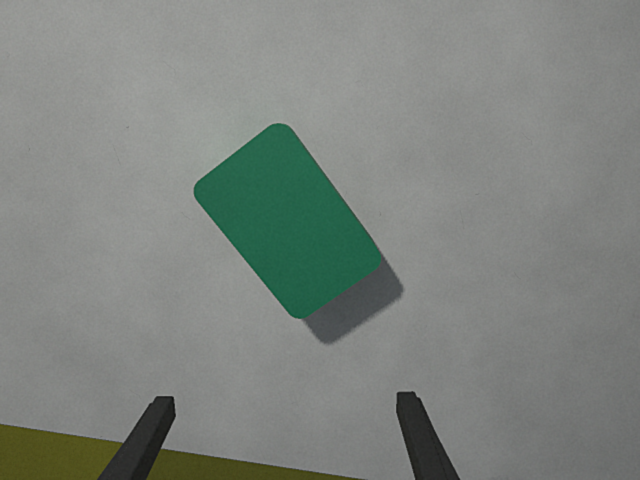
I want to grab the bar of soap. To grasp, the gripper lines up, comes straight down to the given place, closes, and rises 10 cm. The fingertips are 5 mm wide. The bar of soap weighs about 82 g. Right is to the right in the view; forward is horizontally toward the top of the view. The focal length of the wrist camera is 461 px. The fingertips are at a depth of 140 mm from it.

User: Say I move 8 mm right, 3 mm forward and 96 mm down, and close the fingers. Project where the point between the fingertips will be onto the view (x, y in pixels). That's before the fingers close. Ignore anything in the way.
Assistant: [312, 286]

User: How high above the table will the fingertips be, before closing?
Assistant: 11 mm

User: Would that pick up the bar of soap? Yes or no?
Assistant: No

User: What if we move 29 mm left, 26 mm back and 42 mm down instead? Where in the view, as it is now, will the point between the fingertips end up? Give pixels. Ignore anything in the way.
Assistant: [221, 400]

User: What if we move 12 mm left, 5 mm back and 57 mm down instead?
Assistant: [266, 335]
